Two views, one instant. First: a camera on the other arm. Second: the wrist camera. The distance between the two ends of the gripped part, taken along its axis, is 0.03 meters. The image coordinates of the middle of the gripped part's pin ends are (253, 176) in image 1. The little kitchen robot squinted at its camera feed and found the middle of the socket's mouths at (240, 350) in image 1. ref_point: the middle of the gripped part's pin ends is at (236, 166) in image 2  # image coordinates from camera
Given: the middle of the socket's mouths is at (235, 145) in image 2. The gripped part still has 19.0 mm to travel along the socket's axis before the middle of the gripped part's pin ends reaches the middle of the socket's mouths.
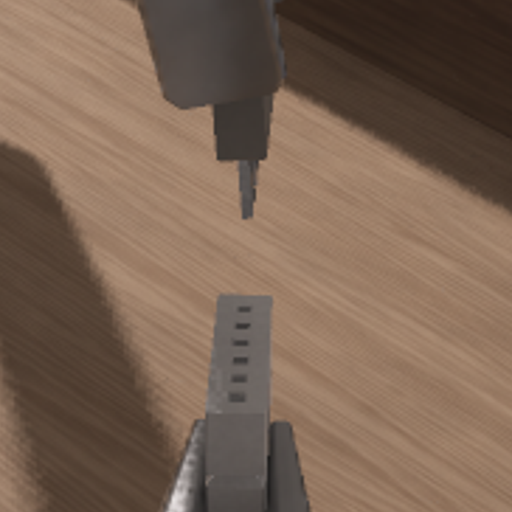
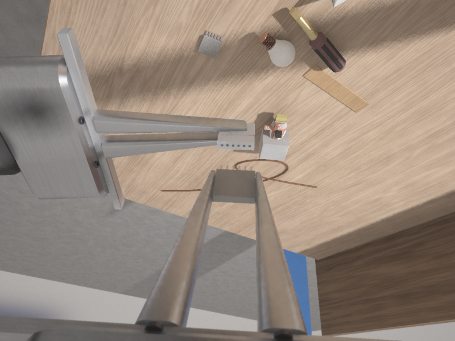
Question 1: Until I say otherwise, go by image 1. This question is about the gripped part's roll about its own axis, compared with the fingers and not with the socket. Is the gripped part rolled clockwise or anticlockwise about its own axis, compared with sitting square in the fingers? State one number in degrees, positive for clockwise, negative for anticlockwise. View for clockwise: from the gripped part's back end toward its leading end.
1

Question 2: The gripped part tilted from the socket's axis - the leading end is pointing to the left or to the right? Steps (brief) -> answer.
Leading end at (253, 176)
10 mm back along its center line: (246, 79)
If it were straight, that would be at (253, 79)
The difference has a component of 7.2 px to the left
At about 10.65 px/mm, that's 7.2 / 10.65 = 0.7 mm
Its back end leans asin(0.7 / 10) = 4° that way, so its leading end points to the right
Answer: right

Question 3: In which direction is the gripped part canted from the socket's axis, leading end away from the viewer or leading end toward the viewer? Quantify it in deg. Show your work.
If it were straight, the gripped part would be seen about 65° from end-on
It's seen about 65° from end-on
Its back end leans 65 - 65 = 0°
Answer: 0°

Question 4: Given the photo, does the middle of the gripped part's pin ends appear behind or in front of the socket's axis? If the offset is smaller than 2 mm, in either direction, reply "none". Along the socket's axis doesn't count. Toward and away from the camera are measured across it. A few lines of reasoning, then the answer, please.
Image 1: leading end at (253, 176), socket at (240, 350)
Image 2: leading end at (236, 166), socket at (235, 145)
Let g be the gap along the axis, d the offset away from image 1's camera, and s the offset to the right in image 1
s ≈ 1.2 mm
In image 1 it looks 16.9 mm out along the axis: 0.86 g + 0.52 d = 16.9
In image 2 it looks 1.4 mm across the axis (right is positive): 0.99 d + 0.1 s = 1.4
Solving: g = 18.9 mm, d = 1.3 mm
Answer: none
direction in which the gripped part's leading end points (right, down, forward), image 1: [0.07, 0.86, 0.51]
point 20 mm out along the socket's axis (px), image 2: (234, 165)
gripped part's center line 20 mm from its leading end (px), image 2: (234, 187)
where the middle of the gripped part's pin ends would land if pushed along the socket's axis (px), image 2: (237, 147)
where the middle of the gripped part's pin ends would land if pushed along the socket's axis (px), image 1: (251, 344)
